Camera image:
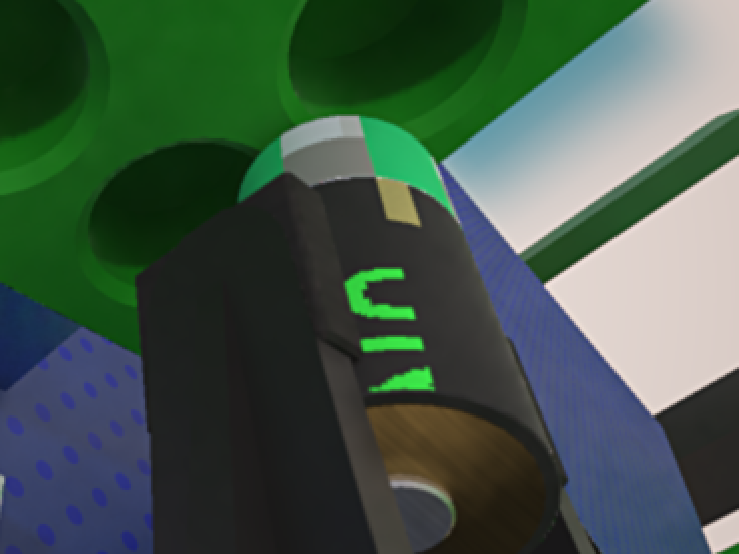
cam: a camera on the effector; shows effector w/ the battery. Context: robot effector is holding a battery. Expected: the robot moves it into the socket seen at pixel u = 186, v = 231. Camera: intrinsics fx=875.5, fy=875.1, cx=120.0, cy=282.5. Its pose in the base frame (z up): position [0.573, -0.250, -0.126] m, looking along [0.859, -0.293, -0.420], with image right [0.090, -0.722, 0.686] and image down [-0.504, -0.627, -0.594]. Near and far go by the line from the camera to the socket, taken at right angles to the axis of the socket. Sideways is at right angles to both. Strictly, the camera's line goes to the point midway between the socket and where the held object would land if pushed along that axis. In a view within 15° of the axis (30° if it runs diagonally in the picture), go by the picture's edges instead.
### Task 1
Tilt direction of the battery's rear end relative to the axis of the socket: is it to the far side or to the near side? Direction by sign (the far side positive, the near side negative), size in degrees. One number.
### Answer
-15
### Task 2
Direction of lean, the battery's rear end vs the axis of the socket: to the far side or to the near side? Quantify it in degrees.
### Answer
15 degrees to the near side
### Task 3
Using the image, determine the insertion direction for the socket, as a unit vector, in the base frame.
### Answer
[0.94, 0.34, 0.00]
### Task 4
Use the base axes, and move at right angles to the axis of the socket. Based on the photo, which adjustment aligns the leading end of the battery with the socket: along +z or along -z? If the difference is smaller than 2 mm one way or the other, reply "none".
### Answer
-z
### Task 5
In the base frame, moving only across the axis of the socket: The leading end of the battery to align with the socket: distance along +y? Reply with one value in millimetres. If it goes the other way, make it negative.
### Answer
9.0
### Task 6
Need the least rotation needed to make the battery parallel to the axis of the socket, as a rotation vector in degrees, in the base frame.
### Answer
[-1, 4, 17]
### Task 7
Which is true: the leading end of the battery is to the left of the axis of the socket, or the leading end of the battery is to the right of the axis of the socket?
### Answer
Right
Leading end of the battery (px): (338, 207)
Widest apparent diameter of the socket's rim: 196 px
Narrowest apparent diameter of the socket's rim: 143 px
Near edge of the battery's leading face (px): (310, 120)
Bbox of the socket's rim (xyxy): [90, 151, 281, 300]
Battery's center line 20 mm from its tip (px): (355, 298)
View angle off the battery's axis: 31 degrees
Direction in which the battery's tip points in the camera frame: [0.11, -0.57, 0.81]
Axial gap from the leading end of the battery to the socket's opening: 4.8 mm
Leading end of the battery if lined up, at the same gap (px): (194, 255)
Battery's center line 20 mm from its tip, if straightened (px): (397, 318)
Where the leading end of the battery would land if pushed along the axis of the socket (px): (325, 185)
